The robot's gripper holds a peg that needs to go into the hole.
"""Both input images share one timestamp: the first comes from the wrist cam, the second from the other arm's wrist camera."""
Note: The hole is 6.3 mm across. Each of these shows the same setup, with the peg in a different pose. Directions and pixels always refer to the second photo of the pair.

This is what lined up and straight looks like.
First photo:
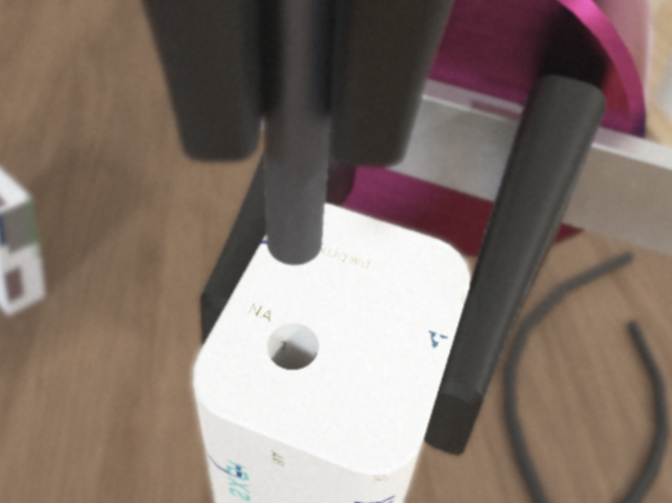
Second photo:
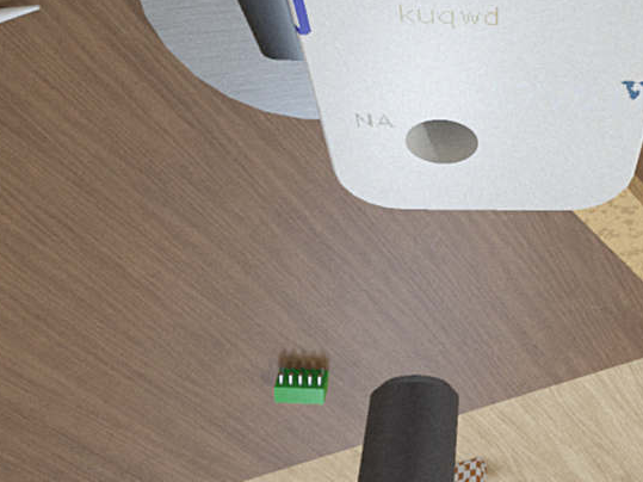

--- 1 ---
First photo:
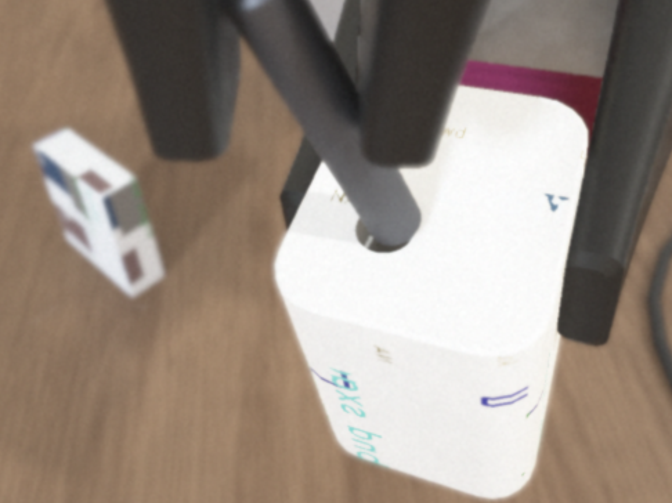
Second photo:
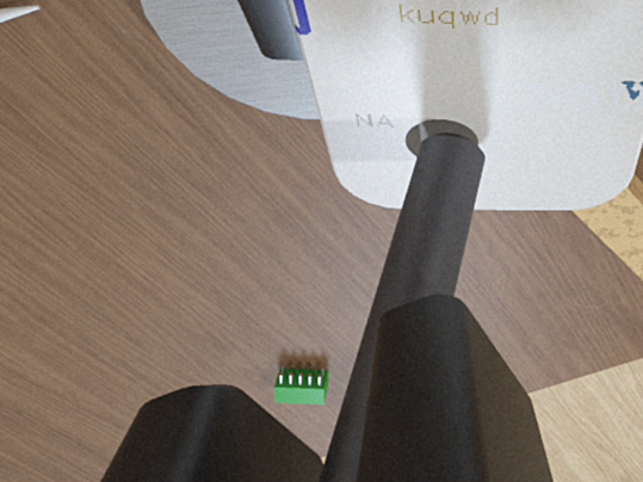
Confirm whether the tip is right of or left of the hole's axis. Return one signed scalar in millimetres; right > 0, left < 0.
1.1
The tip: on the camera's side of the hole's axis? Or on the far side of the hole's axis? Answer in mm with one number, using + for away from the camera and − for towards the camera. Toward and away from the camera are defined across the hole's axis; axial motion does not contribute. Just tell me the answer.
-0.5
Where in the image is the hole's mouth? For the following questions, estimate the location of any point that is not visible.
(442,142)
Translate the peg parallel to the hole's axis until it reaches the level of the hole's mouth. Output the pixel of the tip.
(455,140)
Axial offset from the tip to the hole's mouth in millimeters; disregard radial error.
0.6 mm

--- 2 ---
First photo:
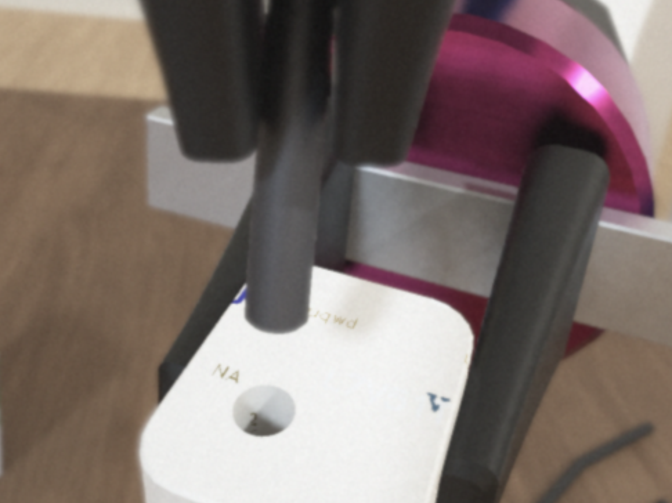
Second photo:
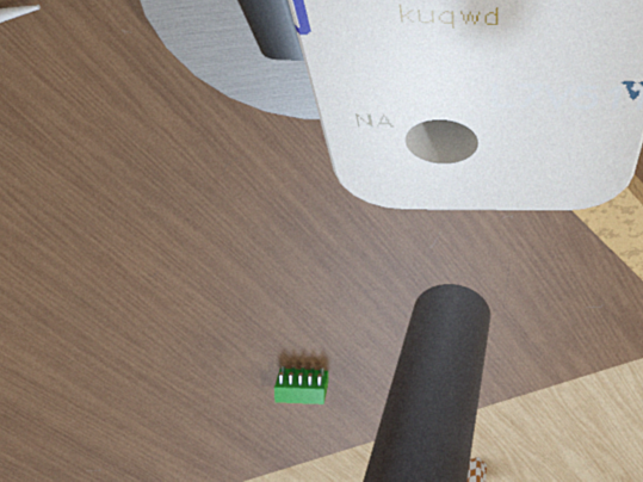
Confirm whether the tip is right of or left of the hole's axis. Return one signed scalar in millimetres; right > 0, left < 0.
2.0
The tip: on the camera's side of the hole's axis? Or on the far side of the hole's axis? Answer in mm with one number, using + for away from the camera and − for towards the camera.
1.5
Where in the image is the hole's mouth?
(442,142)
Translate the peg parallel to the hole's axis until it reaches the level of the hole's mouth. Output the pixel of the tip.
(464,154)
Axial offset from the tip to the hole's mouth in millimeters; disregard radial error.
13.7 mm

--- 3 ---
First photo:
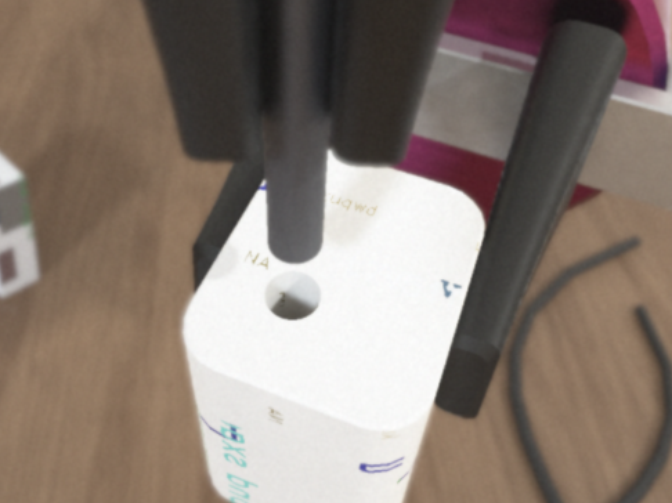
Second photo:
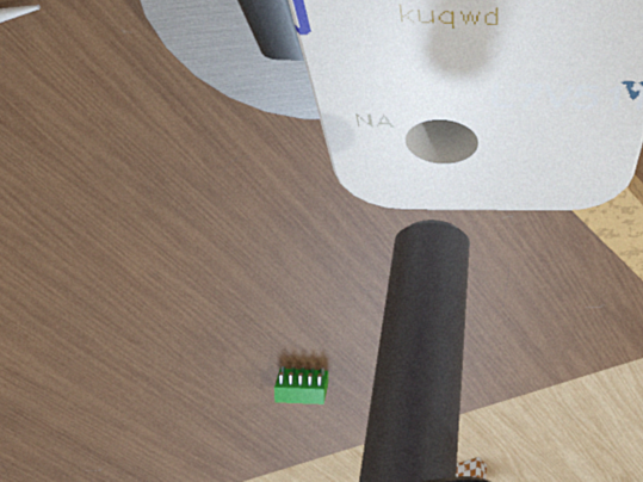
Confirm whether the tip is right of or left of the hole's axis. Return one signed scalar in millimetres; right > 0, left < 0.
0.1
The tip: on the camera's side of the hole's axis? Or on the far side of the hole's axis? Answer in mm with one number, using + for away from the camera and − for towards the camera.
-0.2
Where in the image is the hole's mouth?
(442,142)
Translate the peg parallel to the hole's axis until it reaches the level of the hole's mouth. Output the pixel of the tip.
(443,141)
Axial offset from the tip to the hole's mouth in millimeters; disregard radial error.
8.9 mm

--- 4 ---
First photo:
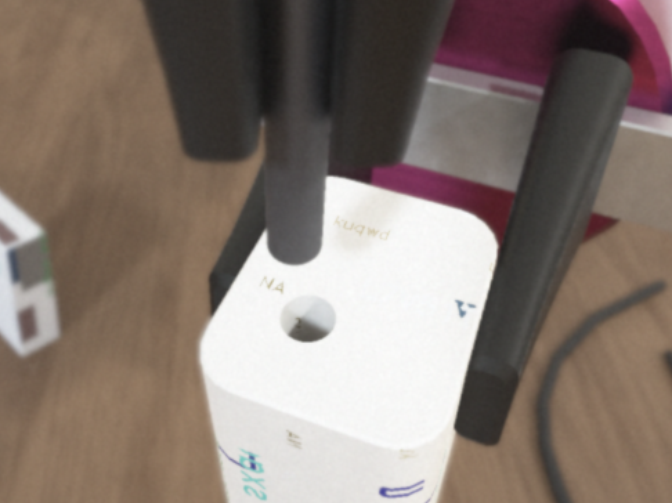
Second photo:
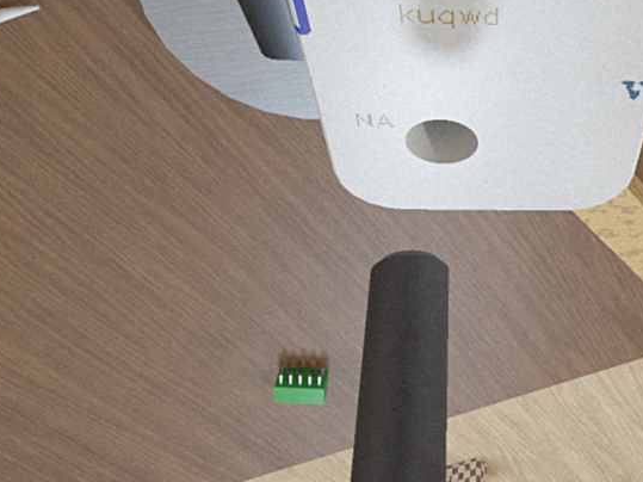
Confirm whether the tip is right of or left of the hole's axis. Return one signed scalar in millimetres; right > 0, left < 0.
-1.3
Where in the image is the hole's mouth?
(442,142)
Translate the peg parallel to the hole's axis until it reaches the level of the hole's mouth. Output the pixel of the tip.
(426,141)
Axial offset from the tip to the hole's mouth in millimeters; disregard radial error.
11.2 mm
